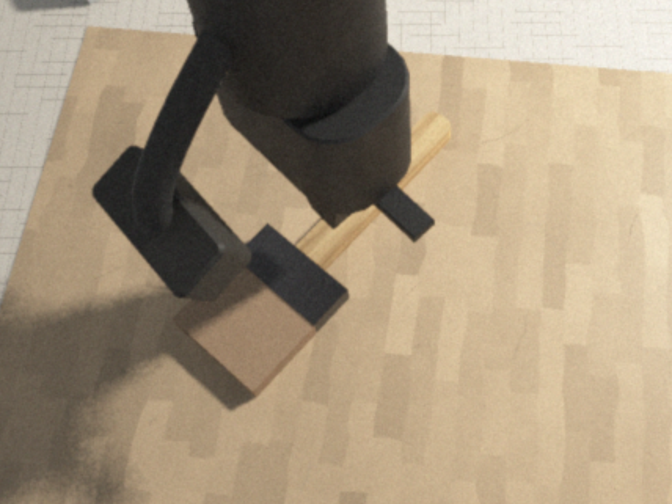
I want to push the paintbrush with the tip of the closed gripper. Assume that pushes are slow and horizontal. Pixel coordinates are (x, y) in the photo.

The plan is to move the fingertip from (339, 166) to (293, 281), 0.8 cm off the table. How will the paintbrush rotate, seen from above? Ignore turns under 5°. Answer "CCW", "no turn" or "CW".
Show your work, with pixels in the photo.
In the photo, it goes mostly down.
The center of mass is at (305, 263).
The push's line passes through the center of mass.
Pushing down, through the center of mass, slides it with almost no turn.
Answer: no turn
